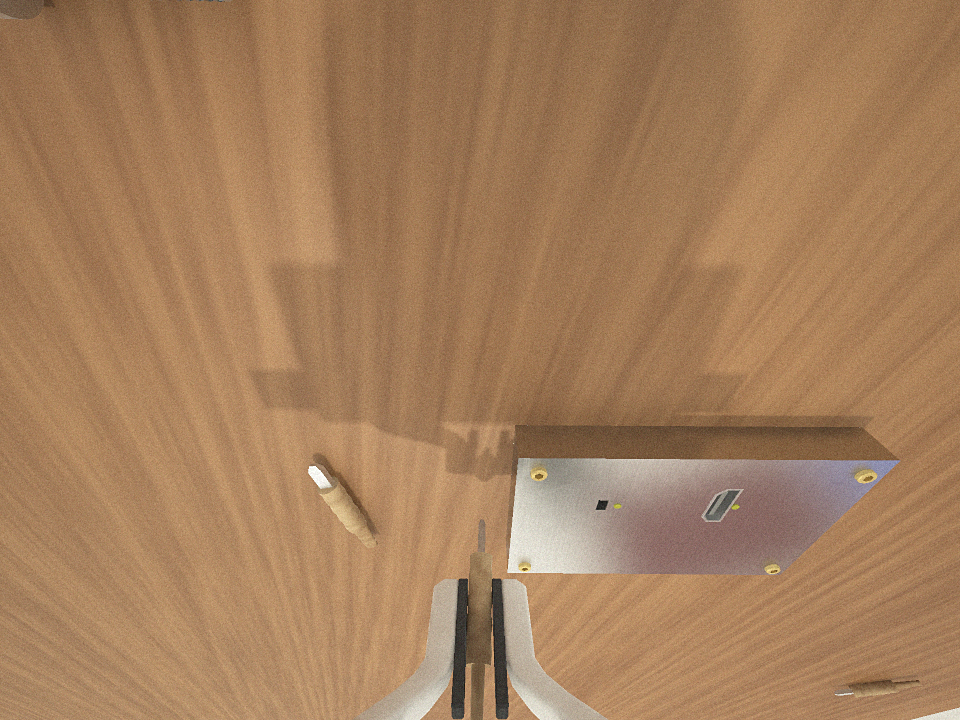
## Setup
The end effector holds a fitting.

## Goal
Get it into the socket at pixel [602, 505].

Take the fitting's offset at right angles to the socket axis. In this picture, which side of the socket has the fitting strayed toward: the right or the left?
It has strayed toward the left.

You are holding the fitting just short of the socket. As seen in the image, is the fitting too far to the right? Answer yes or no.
No

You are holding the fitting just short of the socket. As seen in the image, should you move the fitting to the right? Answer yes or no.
Yes

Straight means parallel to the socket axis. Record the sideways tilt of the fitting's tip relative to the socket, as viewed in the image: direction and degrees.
Right, 2°

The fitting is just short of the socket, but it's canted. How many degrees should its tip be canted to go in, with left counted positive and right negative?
+2°

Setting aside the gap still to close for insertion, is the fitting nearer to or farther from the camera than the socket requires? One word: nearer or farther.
farther

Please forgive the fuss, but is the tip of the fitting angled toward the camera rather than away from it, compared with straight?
Yes

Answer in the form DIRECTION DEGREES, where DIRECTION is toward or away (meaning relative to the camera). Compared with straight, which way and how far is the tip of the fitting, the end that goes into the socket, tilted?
toward 5

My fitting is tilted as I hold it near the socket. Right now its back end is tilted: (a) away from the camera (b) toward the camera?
a
